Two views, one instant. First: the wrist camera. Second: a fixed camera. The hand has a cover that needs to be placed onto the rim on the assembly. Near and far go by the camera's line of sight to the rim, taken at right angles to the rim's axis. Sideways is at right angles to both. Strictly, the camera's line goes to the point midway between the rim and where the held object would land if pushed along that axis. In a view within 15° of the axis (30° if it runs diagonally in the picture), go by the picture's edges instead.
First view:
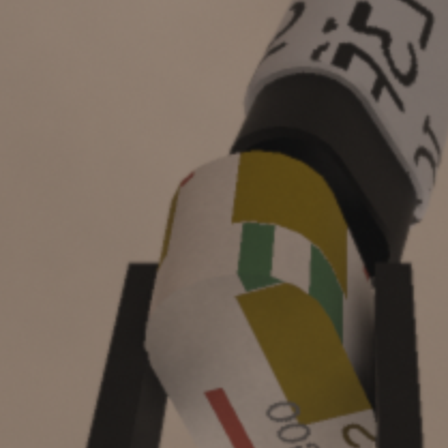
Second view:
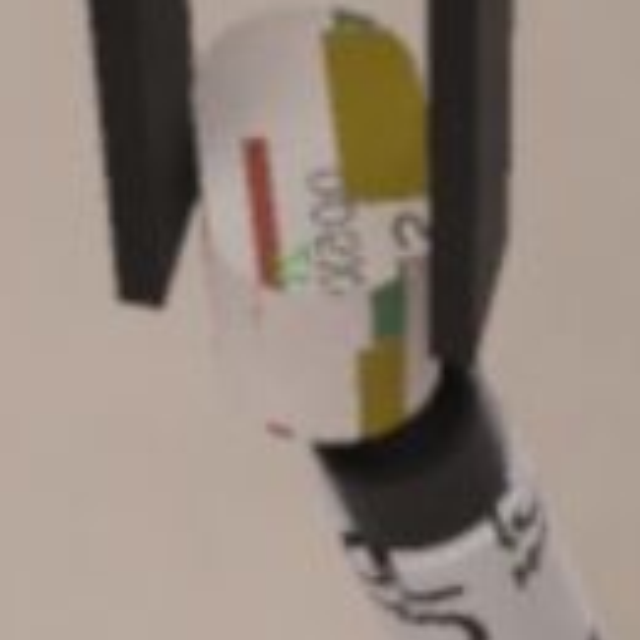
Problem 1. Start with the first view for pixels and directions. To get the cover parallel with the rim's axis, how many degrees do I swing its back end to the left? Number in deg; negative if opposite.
11
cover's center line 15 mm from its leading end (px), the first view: (266, 344)
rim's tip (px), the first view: (314, 212)

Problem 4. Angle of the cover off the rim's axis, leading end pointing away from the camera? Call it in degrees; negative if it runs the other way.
9

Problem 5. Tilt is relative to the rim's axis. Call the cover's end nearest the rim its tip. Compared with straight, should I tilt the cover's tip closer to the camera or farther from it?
Closer to the camera.
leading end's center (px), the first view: (273, 257)
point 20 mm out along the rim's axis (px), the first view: (269, 329)
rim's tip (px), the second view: (373, 362)

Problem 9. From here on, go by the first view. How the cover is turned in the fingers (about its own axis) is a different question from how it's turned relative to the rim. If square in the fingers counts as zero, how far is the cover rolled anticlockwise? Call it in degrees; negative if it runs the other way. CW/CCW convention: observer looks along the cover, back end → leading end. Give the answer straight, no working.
19
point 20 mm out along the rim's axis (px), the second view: (315, 235)
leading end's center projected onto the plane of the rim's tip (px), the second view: (347, 356)

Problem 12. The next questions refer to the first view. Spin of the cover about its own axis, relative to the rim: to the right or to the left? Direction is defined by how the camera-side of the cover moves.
right

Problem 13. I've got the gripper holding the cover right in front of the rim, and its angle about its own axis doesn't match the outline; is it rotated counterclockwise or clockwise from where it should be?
It's rotated 11° clockwise from where it should be.
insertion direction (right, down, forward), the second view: [0.19, 0.44, 0.88]
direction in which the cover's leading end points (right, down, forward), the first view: [0.00, -0.48, 0.88]
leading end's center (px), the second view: (321, 300)
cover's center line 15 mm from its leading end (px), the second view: (316, 195)
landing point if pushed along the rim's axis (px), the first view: (293, 206)
